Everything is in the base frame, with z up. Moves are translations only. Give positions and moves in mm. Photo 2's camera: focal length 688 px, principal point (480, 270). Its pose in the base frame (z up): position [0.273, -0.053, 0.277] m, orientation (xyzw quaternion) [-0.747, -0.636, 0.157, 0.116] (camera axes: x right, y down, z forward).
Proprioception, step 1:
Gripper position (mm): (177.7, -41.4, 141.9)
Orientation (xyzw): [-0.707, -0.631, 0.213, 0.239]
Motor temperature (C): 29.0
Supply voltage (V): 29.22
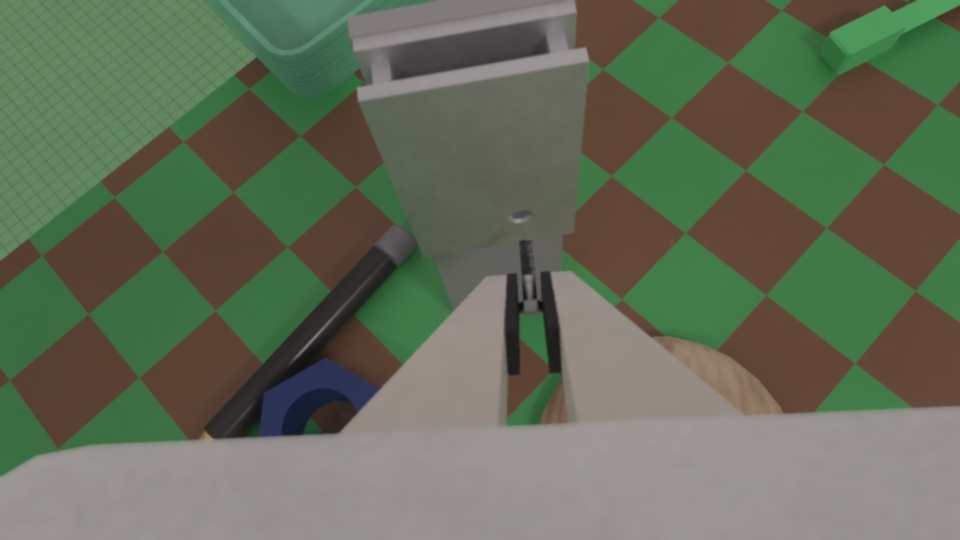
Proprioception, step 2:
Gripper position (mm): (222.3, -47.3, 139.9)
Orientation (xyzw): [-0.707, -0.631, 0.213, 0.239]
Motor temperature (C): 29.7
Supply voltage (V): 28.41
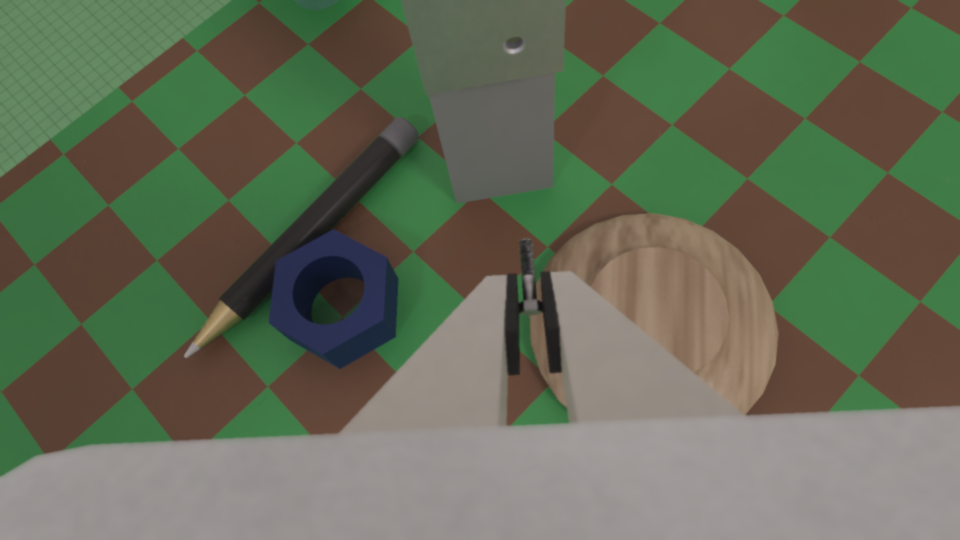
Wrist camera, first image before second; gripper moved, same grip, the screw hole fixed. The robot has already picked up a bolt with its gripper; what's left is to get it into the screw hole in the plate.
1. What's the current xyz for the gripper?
(222.3, -47.3, 139.9)
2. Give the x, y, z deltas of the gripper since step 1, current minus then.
(44.6, -5.9, -2.0)
